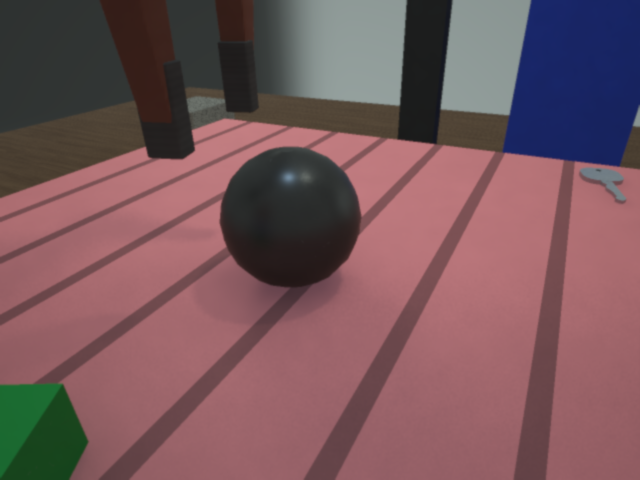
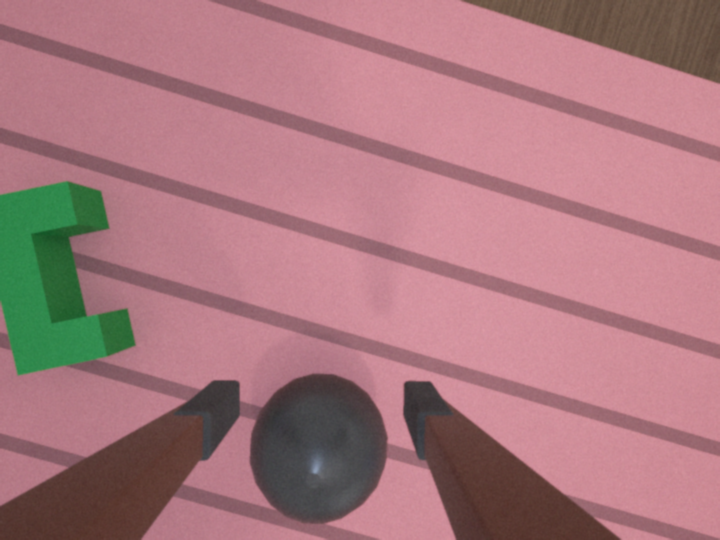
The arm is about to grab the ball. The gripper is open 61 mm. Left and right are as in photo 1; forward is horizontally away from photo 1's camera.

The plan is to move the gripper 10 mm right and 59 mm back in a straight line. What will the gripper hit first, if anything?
Nothing
